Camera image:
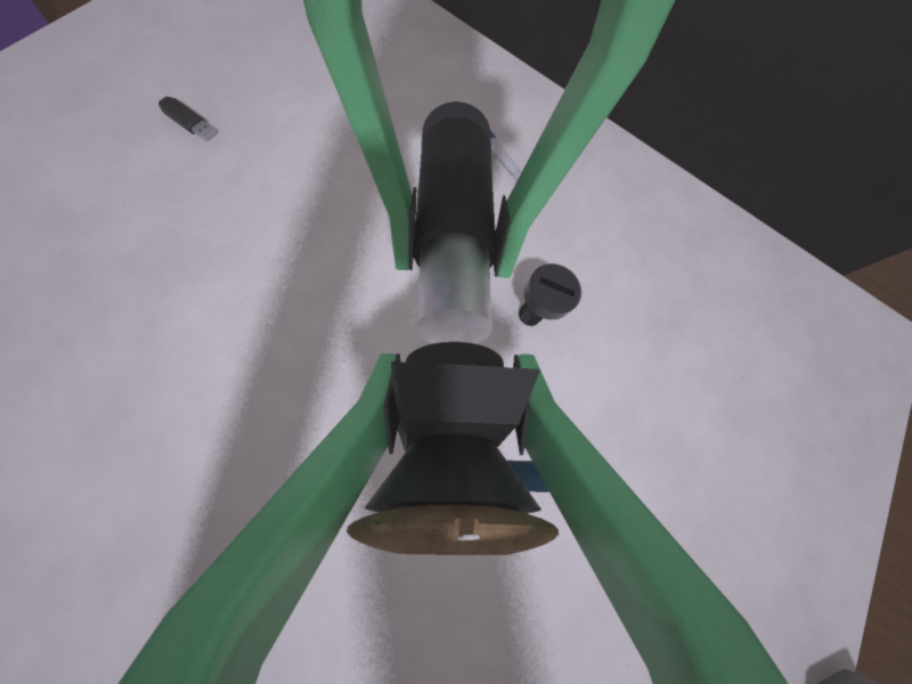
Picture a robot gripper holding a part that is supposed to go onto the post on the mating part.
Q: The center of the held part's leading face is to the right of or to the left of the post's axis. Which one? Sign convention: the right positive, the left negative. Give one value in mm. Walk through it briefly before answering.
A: Leading end at [454, 364], post at [453, 329]
Gap along the axis ≈ 13.6 mm
Pushed straight on, it lands at [455, 326]
Its miss has a component of 1.0 px to the right
Scale that way ≈ 3.0 px/mm
Offset = 1.0 / 3.0 = 0.3 mm
=> 0.3

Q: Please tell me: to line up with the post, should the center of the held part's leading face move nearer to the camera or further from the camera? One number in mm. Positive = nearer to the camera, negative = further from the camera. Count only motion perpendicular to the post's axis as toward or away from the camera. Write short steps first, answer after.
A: Leading end at [454, 364], post at [453, 329]
Gap along the axis ≈ 13.6 mm
Pushed straight on, it lands at [455, 326]
Its miss has a component of 3.3 px nearer to the camera
Scale that way ≈ 1.51 px/mm
Offset = 3.3 / 1.51 = 2.2 mm
=> -2.2

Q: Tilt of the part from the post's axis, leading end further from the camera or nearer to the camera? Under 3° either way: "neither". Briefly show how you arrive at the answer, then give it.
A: If it were straight, the part would be seen about 65° from end-on
It's seen about 65° from end-on
Its back end leans 65 - 65 = 0°
=> neither

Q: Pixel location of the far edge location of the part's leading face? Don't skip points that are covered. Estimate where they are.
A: [454, 382]

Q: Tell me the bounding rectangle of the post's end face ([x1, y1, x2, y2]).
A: [416, 309, 492, 347]

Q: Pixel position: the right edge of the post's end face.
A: [491, 330]

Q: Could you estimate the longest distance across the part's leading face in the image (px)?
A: 98 px

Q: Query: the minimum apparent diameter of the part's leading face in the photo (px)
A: 41 px

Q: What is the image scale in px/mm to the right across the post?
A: 3.0

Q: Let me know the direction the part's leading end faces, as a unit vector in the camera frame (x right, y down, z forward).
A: [0.01, -0.88, 0.47]

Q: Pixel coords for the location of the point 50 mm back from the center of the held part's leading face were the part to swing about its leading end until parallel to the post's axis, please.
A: [452, 543]

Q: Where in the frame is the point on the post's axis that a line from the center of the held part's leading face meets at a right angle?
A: [453, 366]
